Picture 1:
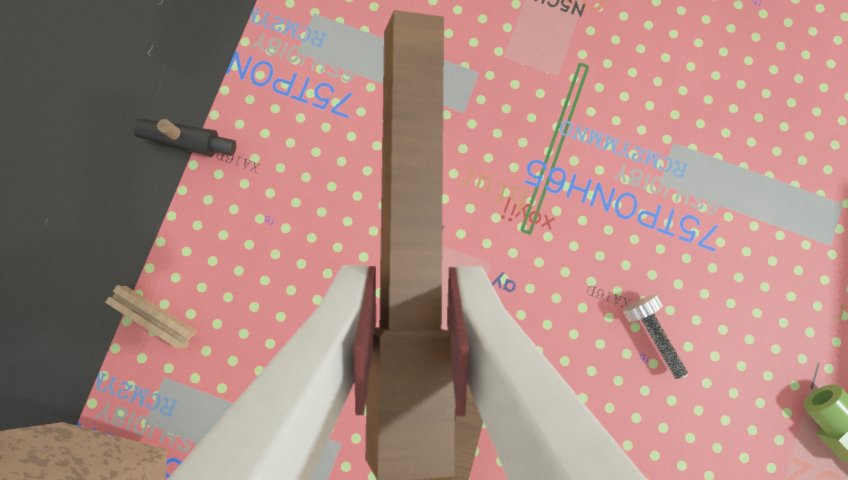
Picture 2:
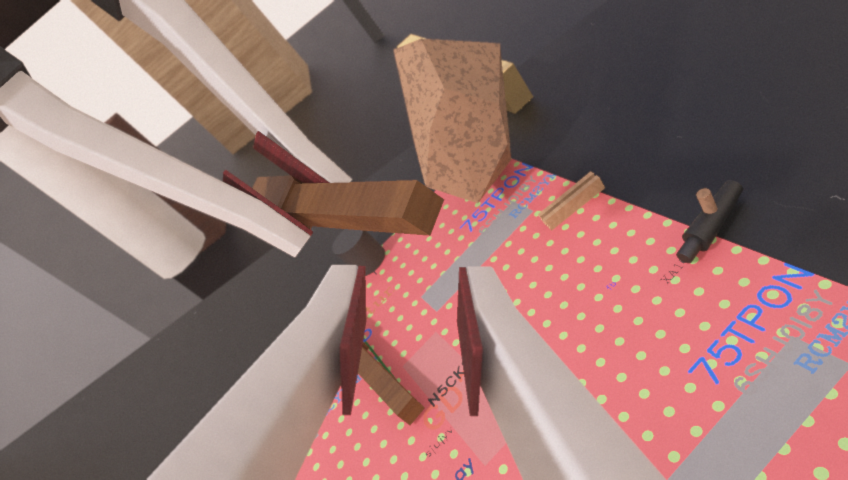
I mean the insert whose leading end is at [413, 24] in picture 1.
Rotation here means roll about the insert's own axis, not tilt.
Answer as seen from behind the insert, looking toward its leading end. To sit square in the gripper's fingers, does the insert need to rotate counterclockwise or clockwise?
counterclockwise
